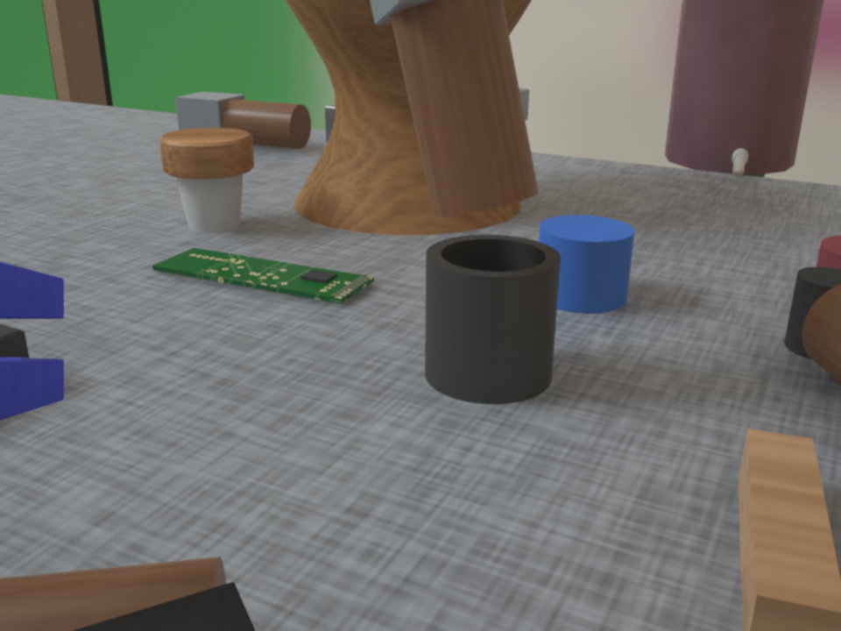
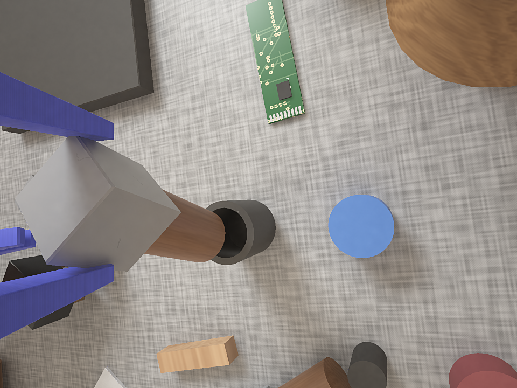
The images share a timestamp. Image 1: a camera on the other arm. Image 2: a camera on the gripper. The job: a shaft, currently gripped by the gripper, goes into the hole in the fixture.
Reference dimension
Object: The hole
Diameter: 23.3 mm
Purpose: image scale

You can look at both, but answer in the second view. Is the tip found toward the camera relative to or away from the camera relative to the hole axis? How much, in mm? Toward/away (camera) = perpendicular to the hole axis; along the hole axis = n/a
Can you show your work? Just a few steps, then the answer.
The second view: tip at [202, 236], hole at [224, 232]
The first view: tip at [486, 203], hole at [493, 254]
Let g be the gap along the axis, d the offset away from the second view's camera, and s the offset downward in the second view
s ≈ -0.8 mm
In the second view it looks 9.7 mm out along the axis: 0.48 g + 0.88 d = 9.7
In the first view it looks 10.7 mm out along the axis: 0.95 g - 0.3 d - 0.09 s = 10.7
Solving: g = 12.5 mm, d = 4.2 mm
Answer: Away, 4.2 mm

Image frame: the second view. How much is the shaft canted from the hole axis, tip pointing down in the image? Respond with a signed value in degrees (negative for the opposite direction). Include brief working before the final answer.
Tip at [202, 236]
50 mm back along its center line: [114, 209]
If it were straight, that would be at [109, 256]
The difference has a component of 45.3 px up in the image
At about 3.39 px/mm, that's 45.3 / 3.39 = 13.4 mm
Its tail end leans asin(13.4 / 50) = 16° that way, so its tip points down in the image
Answer: 16

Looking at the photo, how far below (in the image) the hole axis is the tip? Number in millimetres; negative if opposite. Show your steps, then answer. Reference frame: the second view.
Tip at [202, 236], hole at [224, 232]
Gap along the axis ≈ 12.5 mm
Pushed straight in, it lands at [216, 232]
Its miss has a component of 1.8 px up in the image
Scale that way ≈ 2.15 px/mm
Offset = 1.8 / 2.15 = 0.8 mm
Answer: -0.8
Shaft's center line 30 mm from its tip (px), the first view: [456, 58]
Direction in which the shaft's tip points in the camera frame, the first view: [0.21, 0.95, 0.23]
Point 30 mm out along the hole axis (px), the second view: [186, 241]
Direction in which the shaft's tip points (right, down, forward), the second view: [0.37, 0.27, 0.89]
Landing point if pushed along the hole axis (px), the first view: [483, 259]
